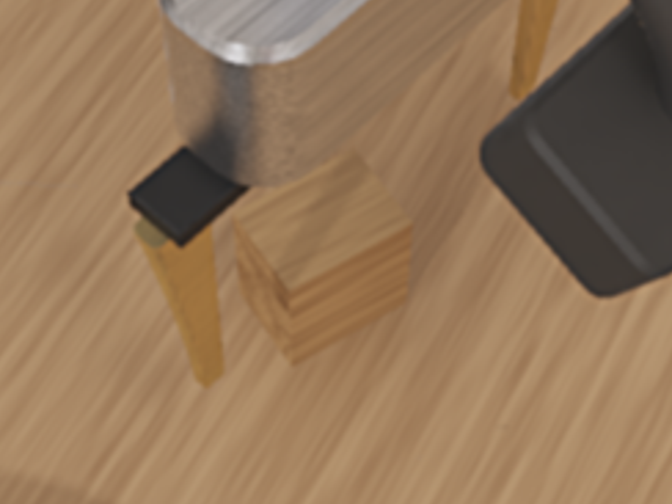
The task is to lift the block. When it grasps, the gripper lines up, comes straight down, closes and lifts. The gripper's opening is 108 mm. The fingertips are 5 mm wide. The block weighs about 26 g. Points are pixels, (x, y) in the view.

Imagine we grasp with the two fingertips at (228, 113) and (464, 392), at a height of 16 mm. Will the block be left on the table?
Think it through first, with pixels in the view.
Way in: clear.
The fingers overlap it by 26 mm from their tips.
Width at the pads: 26 mm
Once gripped, the pads press on it head-on.
Weight: about 26 g
Center of mass: (322, 259), 8 mm horizontally from the middle of where it's gripped
The pads can hold that.
Answer: No.
